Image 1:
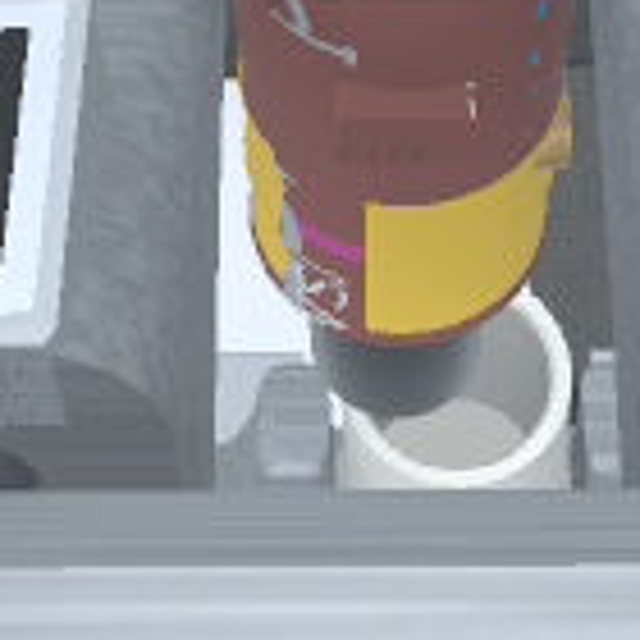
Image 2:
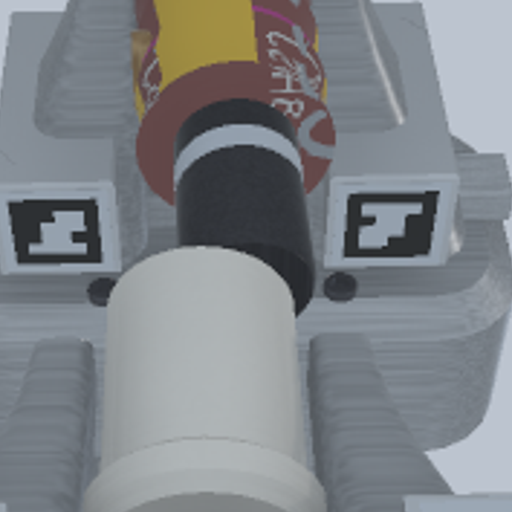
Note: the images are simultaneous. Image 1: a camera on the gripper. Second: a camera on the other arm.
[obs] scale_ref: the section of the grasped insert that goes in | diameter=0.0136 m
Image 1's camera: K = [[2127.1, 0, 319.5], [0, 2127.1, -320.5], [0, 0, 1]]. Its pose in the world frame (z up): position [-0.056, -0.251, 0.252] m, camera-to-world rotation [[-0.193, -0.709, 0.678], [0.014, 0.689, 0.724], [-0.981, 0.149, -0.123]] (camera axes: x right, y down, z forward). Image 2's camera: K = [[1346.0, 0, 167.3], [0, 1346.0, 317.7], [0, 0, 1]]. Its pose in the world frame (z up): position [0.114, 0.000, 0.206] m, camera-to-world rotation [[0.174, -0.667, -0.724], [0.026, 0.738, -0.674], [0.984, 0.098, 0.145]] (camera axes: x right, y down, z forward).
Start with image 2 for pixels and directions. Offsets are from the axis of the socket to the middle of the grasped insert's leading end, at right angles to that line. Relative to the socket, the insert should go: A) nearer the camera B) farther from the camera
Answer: B
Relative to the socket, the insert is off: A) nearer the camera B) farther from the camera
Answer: A
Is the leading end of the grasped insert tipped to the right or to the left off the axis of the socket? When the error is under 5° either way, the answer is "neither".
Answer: neither
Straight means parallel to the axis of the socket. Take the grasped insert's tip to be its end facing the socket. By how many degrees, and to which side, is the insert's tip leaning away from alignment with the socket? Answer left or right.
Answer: 2 degrees, right
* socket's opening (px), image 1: [455, 371]
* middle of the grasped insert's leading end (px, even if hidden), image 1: [394, 340]
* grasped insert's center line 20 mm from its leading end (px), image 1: [397, 215]
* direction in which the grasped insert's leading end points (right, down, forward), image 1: [0.01, 0.69, 0.73]
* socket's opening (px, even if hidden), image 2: [200, 313]
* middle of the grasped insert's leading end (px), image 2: [248, 290]
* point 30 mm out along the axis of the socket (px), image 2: [196, 120]
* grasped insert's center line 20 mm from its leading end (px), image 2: [236, 157]
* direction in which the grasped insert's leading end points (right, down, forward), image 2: [0.02, 0.73, -0.68]
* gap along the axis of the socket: 0.9 mm
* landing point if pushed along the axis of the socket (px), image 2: [248, 297]
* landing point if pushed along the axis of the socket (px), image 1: [395, 345]
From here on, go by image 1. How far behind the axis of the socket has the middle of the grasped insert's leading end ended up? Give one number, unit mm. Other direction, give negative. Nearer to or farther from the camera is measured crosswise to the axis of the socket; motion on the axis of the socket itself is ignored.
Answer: 2.2
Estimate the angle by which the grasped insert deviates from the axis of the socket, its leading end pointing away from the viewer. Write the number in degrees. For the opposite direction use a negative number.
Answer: 0
